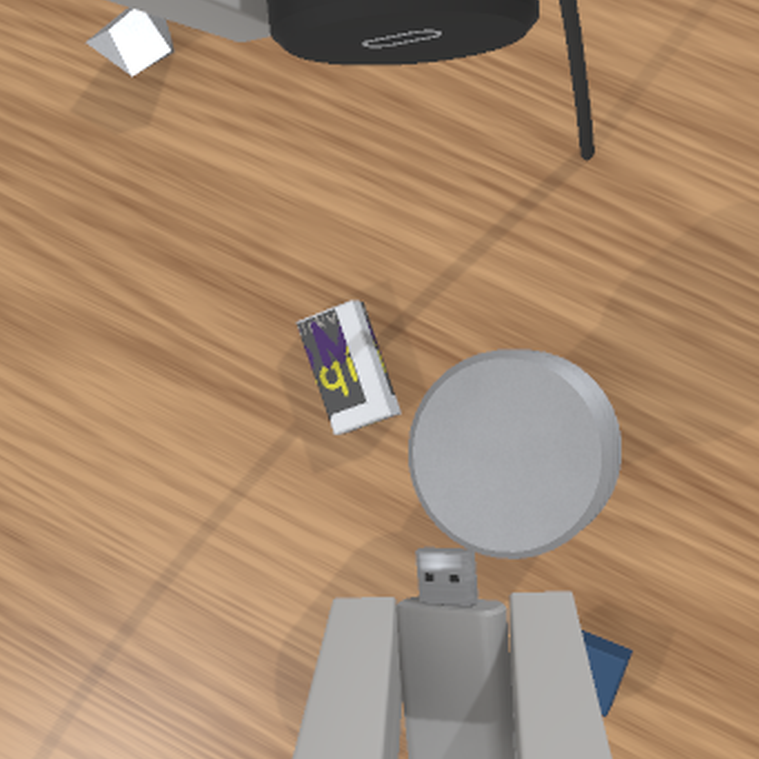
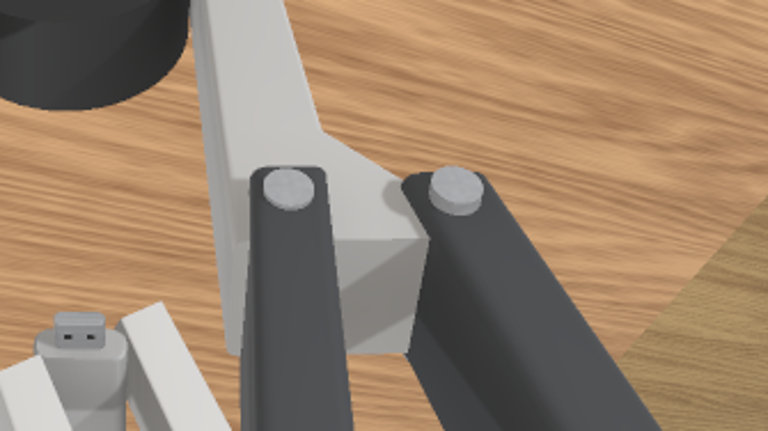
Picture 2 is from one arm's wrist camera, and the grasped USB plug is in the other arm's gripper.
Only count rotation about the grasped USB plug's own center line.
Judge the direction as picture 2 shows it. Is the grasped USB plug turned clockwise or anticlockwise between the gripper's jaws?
Clockwise
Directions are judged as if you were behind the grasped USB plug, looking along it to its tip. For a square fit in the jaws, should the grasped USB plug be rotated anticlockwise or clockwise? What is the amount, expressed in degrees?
Clockwise, 29 degrees
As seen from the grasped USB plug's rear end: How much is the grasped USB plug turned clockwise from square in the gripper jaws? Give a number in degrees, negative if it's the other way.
-29
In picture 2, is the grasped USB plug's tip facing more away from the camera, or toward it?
Toward
